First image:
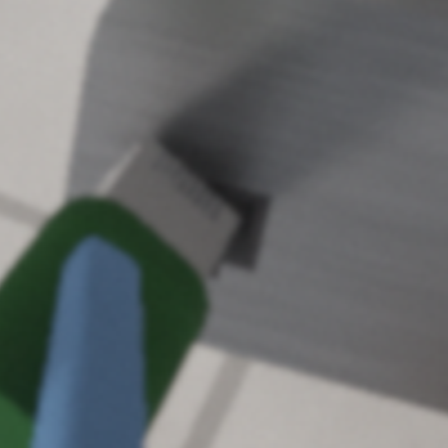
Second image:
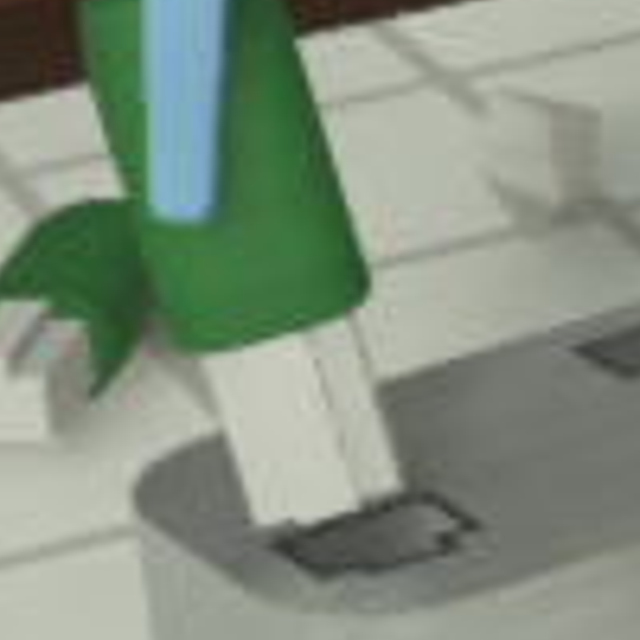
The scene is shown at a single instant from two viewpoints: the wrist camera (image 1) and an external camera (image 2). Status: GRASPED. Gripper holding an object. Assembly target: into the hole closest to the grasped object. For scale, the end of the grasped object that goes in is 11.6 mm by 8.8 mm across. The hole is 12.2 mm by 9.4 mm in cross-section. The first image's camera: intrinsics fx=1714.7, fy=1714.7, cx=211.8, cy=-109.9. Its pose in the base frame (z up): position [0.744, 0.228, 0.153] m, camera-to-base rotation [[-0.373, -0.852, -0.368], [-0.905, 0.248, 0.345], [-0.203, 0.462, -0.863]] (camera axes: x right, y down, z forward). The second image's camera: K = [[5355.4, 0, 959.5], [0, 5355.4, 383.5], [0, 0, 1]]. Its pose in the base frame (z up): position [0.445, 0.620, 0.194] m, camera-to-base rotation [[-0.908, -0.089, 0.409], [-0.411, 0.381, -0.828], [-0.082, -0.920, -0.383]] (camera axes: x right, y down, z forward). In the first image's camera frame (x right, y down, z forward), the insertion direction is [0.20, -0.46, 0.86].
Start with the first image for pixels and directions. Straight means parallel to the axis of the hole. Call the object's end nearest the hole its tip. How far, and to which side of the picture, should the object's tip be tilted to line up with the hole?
6° to the left

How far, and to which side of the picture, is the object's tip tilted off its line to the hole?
6° to the right

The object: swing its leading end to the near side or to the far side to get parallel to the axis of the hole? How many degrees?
10° to the near side

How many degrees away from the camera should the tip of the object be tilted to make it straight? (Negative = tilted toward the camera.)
-10°

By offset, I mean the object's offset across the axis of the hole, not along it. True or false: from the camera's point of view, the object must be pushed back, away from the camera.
True

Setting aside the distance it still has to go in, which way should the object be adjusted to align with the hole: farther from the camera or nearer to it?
Farther

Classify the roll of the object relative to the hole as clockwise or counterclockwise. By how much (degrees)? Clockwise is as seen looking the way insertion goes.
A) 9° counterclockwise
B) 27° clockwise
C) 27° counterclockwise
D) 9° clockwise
B
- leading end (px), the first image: (173, 197)
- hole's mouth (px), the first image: (189, 214)
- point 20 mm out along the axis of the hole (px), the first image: (140, 360)
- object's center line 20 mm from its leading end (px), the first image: (105, 303)
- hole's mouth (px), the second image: (375, 535)
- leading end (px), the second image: (330, 498)
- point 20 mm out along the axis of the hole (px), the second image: (343, 300)
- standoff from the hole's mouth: 2.5 mm
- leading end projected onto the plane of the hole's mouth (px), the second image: (334, 527)
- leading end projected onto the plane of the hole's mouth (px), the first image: (179, 180)
